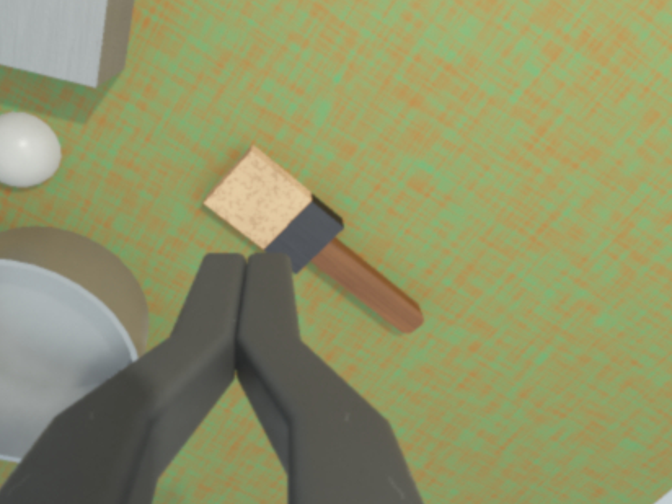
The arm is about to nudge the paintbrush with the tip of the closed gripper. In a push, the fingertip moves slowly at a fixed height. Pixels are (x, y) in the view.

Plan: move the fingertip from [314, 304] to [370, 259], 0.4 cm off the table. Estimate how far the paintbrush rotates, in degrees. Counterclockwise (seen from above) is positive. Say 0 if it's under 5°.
23
